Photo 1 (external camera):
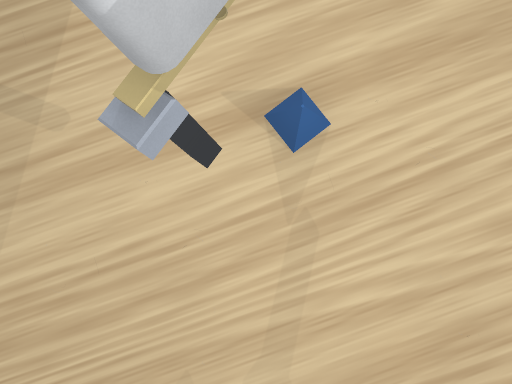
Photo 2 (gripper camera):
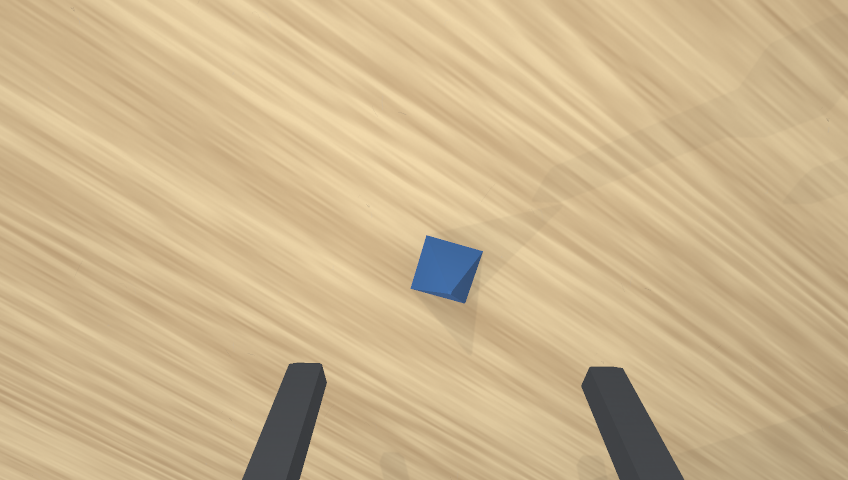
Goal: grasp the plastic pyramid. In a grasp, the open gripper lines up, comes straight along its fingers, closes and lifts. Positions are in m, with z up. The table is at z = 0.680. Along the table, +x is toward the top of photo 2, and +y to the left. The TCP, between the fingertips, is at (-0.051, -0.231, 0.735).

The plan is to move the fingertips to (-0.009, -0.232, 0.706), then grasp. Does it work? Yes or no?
No

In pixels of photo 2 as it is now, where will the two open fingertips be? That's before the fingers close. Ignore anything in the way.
(342, 243) and (567, 245)

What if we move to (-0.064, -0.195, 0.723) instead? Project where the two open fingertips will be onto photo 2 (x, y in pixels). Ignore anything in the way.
(250, 379) and (479, 382)

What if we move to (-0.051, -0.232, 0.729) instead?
(333, 360) and (579, 363)

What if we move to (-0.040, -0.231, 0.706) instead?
(343, 309) and (556, 311)

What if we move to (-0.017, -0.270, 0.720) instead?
(431, 270) and (679, 272)

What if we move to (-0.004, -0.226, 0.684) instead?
(341, 221) and (537, 223)

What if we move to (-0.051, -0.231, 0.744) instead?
(317, 386) and (595, 390)
